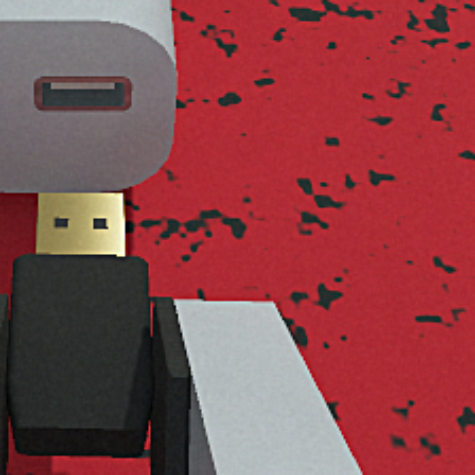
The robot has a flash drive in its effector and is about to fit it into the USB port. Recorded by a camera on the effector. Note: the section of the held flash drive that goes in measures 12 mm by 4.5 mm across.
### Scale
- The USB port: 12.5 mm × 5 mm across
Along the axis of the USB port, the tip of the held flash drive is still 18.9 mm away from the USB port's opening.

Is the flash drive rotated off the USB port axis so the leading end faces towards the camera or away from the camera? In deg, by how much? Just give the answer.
1° away

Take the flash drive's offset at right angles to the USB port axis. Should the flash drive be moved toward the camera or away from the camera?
toward the camera

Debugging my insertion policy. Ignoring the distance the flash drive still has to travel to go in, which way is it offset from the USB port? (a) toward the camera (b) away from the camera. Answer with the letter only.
b

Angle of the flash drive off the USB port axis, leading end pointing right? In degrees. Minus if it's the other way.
0

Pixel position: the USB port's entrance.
(82, 94)

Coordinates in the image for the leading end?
(80, 202)

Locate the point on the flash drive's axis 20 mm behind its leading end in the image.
(80, 322)

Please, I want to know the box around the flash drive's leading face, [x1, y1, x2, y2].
[37, 191, 124, 213]

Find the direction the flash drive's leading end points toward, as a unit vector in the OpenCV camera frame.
[0.04, -0.68, 0.73]

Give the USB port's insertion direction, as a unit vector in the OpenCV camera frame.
[0.04, -0.69, 0.72]

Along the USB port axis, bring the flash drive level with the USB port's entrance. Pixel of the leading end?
(81, 108)
